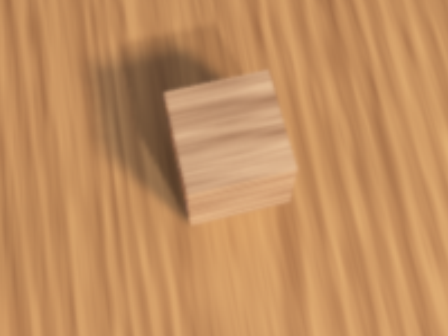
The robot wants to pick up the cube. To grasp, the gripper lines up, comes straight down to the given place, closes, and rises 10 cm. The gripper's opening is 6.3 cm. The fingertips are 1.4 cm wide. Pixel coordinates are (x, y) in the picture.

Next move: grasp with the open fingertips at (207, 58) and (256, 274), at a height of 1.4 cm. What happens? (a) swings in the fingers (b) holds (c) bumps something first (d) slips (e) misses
b
